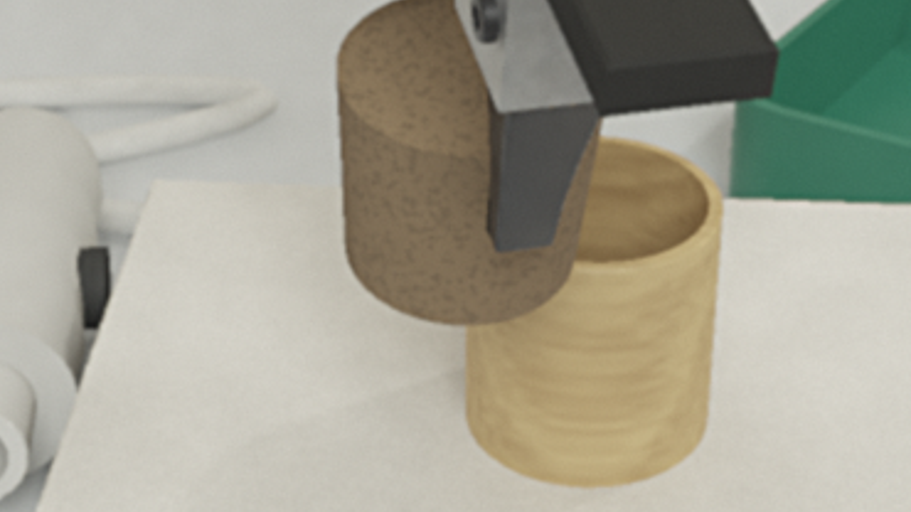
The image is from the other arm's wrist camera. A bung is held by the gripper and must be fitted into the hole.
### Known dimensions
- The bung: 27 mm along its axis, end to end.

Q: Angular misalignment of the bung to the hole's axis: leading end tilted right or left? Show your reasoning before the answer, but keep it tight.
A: Leading end at (460, 244)
20 mm back along its center line: (470, 116)
If it were straight, that would be at (461, 99)
The difference has a component of 9.8 px right
At about 8.68 px/mm, that's 9.8 / 8.68 = 1.1 mm
Its rear end leans asin(1.1 / 20) = 3° that way, so its leading end points left
Answer: Left
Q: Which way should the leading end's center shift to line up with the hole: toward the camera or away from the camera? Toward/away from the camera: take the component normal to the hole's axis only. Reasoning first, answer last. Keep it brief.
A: Leading end at (460, 244), hole at (595, 199)
Gap along the axis ≈ 5.8 mm
Pushed straight in, it lands at (460, 284)
Its miss has a component of 87.7 px toward the camera
Scale that way ≈ 4.37 px/mm
Offset = 87.7 / 4.37 = 20.1 mm
Answer: Away
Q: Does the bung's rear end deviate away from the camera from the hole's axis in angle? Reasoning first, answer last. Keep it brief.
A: Leading end at (460, 244)
20 mm back along its center line: (470, 116)
If it were straight, that would be at (461, 99)
The difference has a component of 13.8 px toward the camera
At about 4.31 px/mm, that's 13.8 / 4.31 = 3.2 mm
Its rear end leans asin(3.2 / 20) = 9° that way, so its leading end points away from the camera
Answer: No
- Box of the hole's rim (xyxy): [481, 140, 709, 262]
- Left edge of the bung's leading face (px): (344, 236)
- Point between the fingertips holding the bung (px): (478, 137)
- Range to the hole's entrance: 29.4 cm
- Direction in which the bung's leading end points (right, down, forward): [-0.11, 0.79, 0.60]
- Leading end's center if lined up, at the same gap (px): (597, 160)
